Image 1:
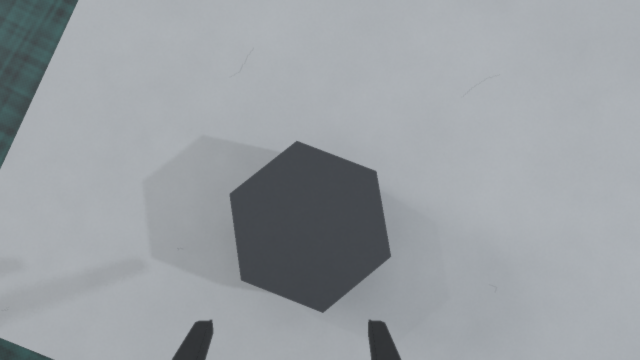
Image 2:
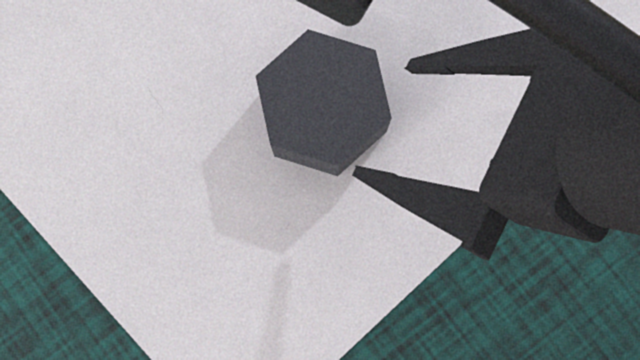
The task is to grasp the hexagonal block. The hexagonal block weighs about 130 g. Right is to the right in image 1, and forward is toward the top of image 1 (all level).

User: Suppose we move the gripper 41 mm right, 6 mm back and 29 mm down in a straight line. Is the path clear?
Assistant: Yes.
